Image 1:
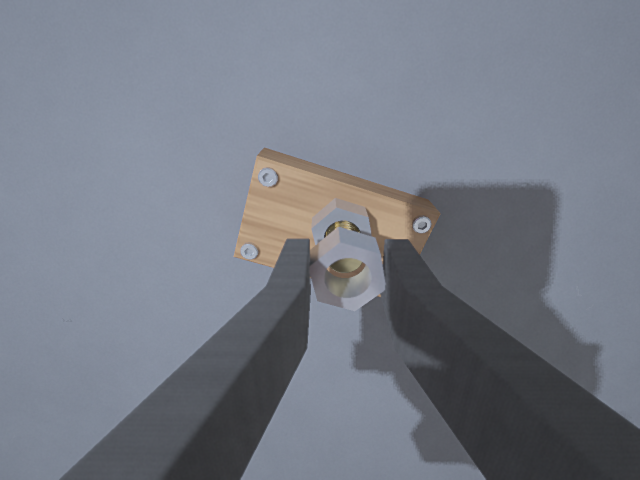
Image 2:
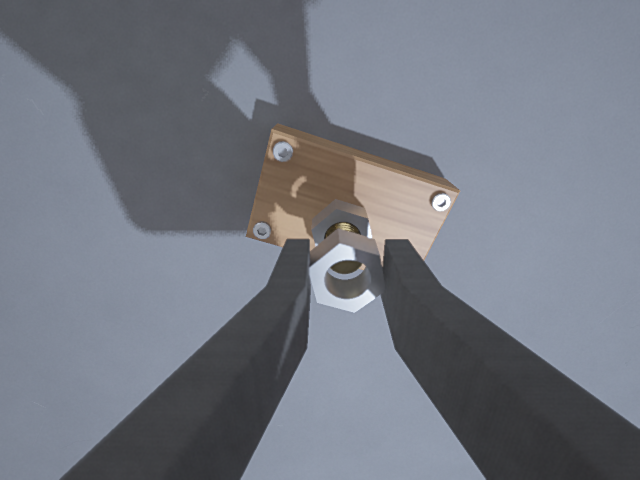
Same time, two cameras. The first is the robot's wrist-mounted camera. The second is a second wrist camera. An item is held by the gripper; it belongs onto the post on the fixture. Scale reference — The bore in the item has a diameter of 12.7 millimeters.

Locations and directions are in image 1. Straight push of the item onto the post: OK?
Yes. It's lined up and straight, so slide it straight on.
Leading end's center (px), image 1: (345, 259)
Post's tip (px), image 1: (345, 257)
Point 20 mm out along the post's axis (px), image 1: (349, 296)
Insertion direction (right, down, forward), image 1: [0.01, -0.43, 0.90]
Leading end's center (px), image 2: (345, 261)
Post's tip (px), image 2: (345, 258)
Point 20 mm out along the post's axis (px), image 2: (349, 298)
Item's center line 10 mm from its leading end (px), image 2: (347, 279)
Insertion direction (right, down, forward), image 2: [0.01, -0.44, 0.90]
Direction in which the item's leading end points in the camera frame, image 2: [0.01, -0.43, 0.90]
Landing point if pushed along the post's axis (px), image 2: (344, 258)
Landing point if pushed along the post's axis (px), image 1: (345, 257)
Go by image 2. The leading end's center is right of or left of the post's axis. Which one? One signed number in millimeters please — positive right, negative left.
0.0
